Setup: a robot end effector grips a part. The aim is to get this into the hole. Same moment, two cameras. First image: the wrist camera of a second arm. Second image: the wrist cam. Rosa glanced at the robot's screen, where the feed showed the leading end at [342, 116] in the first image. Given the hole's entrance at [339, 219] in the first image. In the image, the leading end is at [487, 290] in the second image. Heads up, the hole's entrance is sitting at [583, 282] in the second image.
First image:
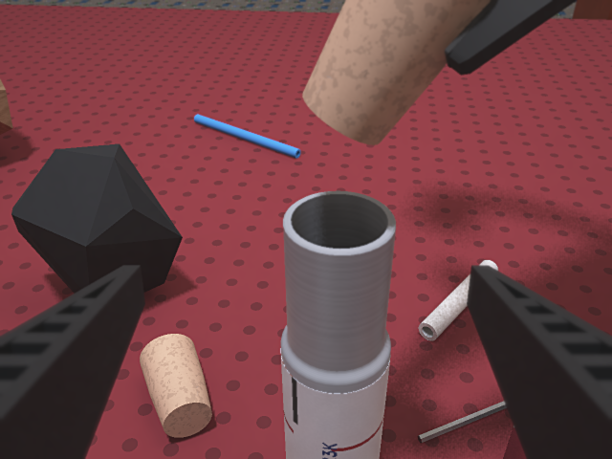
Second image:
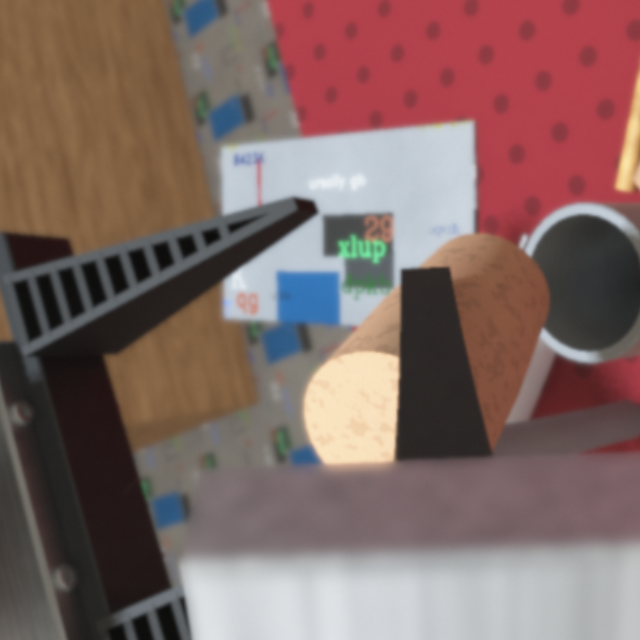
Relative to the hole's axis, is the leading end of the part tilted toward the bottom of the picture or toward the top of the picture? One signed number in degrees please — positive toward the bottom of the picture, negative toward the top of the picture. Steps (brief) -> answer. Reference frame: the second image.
Leading end at [487, 290]
30 mm back along its center line: [412, 402]
If it were straight, that would be at [348, 302]
The difference has a component of 105.2 px toward the bottom of the picture
At about 7.69 px/mm, that's 105.2 / 7.69 = 13.7 mm
Its rear end leans asin(13.7 / 30) = 27° that way, so its leading end points toward the top of the picture
=> -27

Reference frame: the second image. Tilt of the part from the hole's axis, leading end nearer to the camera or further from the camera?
further
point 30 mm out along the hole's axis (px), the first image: [342, 100]
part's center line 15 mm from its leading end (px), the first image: [381, 54]
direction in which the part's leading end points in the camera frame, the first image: [-0.49, 0.73, 0.48]
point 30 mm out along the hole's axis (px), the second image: [472, 291]
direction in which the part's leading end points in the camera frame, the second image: [0.39, -0.42, 0.82]
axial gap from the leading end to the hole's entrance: 26.3 mm
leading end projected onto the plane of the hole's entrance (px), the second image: [583, 282]
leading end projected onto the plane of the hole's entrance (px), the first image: [339, 219]
